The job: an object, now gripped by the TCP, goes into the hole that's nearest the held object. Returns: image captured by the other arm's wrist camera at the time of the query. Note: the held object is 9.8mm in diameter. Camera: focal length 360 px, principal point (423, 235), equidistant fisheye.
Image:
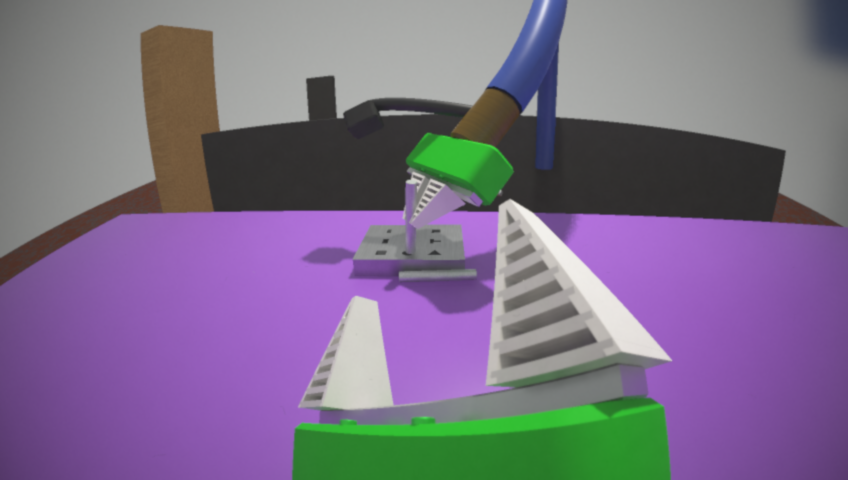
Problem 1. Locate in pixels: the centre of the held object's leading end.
(410, 251)
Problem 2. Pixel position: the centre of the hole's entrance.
(407, 253)
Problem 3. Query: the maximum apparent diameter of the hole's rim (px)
11 px
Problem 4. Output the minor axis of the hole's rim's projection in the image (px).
5 px
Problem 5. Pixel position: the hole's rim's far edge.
(407, 250)
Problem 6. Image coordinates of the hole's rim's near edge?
(407, 255)
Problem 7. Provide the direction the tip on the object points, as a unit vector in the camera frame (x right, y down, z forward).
[-0.03, 0.88, 0.47]
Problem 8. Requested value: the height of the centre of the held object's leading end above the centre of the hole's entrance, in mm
0.6 mm
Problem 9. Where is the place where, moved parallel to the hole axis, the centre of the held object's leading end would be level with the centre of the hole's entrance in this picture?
(410, 252)
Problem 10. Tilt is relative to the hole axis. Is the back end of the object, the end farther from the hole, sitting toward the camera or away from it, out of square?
Toward the camera
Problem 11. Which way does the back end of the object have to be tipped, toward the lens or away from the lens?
Away from the lens
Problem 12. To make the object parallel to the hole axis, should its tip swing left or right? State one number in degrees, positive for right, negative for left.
2.7
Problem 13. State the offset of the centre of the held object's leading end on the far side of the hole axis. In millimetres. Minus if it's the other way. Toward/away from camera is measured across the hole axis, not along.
1.3
